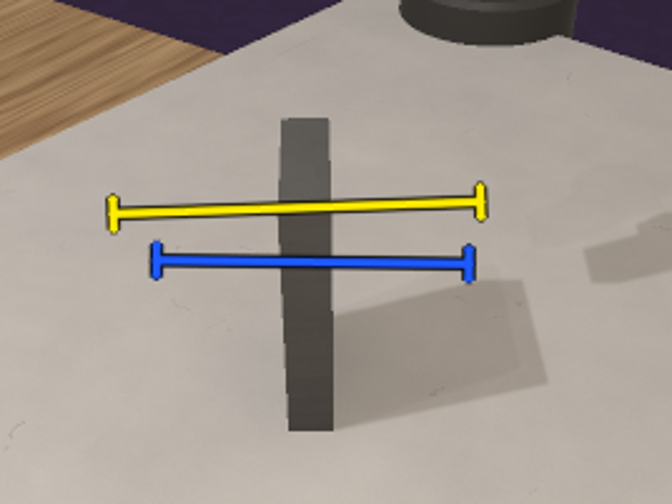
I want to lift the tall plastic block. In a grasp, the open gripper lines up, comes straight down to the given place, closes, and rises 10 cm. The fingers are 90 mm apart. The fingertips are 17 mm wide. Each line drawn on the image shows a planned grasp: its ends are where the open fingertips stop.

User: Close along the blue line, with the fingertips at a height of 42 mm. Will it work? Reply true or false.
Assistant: true
